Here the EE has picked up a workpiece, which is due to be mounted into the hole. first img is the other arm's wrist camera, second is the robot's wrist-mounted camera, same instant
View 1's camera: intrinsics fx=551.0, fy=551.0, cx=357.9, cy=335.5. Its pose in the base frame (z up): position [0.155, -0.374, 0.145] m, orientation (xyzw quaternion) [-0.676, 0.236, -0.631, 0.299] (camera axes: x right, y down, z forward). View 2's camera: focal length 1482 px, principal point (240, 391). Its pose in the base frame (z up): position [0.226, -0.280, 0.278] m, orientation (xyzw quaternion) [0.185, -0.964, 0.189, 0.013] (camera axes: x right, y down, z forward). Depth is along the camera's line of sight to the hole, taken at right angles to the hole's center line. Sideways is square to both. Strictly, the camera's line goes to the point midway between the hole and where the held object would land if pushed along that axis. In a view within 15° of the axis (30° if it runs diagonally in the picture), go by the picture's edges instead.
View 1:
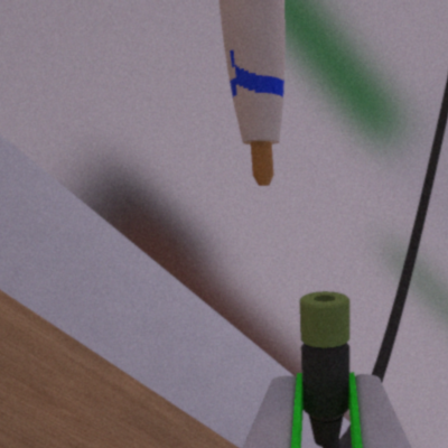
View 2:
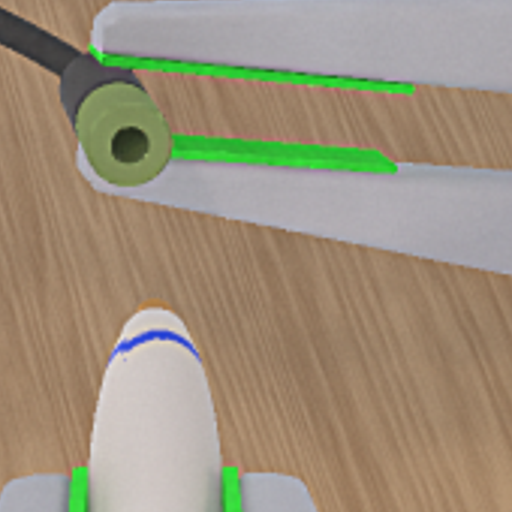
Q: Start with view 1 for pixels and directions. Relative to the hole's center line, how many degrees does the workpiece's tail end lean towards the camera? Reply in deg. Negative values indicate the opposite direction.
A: -10
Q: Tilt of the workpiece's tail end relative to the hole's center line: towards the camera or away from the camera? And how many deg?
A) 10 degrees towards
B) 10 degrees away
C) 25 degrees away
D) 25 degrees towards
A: B
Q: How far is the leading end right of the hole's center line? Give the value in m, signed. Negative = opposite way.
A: -0.0099
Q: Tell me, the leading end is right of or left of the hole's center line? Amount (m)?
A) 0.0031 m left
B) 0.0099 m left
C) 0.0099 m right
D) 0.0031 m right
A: B
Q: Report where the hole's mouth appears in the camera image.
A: (324, 298)
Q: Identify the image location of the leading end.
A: (263, 185)
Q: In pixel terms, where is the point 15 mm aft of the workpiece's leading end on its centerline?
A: (257, 89)
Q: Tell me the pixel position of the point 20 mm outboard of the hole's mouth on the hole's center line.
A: (323, 184)
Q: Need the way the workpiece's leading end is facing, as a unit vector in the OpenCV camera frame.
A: [0.03, 0.98, 0.19]
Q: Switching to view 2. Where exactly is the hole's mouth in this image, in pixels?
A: (130, 146)
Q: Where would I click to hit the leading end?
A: (154, 308)
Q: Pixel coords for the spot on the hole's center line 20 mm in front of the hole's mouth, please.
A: (166, 210)
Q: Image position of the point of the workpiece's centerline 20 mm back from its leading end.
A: (155, 405)
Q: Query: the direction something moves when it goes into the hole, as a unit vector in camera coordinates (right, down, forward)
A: [-0.23, -0.44, 0.87]
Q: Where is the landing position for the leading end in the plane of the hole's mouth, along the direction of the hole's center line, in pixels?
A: (120, 235)
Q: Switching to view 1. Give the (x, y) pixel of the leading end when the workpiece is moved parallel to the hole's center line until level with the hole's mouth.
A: (269, 299)
